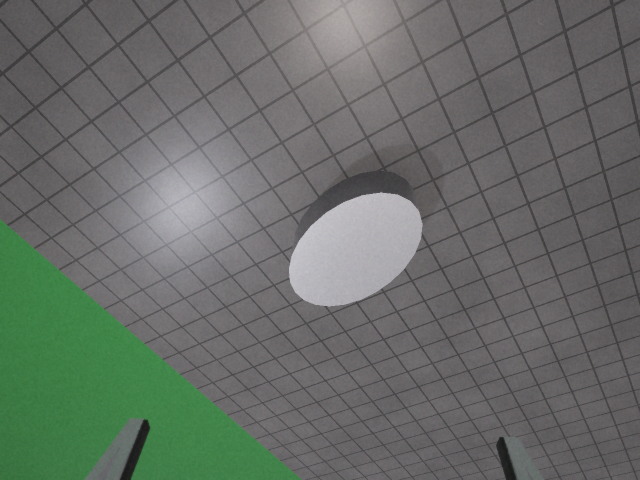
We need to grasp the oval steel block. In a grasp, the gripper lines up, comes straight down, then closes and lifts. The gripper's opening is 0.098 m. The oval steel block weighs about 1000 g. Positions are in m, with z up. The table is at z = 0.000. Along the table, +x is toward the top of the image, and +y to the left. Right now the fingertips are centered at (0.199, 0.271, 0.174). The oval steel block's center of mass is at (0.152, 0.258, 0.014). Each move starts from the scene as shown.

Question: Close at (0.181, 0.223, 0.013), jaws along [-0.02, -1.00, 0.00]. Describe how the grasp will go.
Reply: A finger hits the oval steel block on the way in.

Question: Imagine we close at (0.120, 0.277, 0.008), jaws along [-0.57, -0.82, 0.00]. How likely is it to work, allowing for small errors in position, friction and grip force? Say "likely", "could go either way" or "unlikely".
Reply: unlikely

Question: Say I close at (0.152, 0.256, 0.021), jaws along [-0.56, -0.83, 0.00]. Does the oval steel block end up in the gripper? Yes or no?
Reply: Yes
